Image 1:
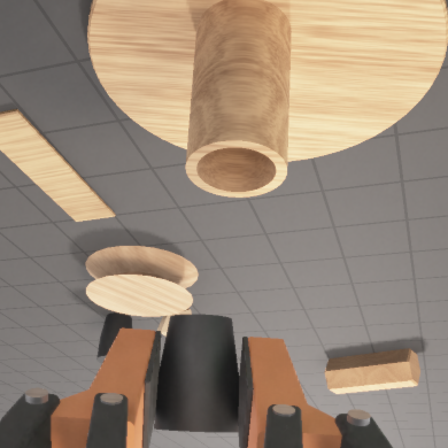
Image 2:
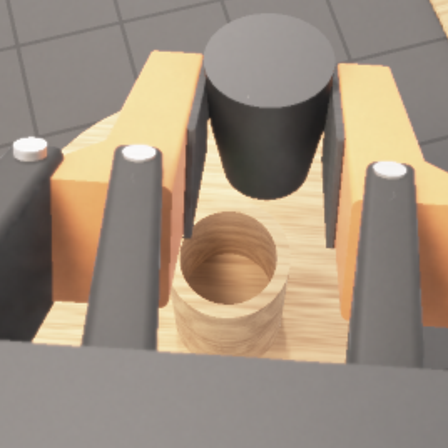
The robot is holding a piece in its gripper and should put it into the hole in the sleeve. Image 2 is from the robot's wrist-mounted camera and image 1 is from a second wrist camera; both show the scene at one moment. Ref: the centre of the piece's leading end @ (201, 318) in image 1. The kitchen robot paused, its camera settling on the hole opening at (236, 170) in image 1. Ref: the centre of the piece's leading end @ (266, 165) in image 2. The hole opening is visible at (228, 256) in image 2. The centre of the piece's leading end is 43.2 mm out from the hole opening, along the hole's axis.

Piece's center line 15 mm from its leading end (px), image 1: (198, 374)
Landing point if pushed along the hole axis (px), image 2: (260, 242)
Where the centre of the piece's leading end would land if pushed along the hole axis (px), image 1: (210, 177)
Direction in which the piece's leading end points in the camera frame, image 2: [-0.02, 0.67, 0.74]
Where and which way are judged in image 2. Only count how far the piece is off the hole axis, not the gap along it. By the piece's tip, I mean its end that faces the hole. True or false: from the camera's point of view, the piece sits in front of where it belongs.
False
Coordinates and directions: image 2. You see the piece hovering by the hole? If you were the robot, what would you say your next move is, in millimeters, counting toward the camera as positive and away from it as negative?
+3.8 mm
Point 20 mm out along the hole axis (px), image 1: (232, 234)
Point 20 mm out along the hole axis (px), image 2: (228, 225)
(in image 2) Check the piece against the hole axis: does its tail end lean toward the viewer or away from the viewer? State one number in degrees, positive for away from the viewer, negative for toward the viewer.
14
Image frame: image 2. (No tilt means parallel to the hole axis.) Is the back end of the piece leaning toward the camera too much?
No
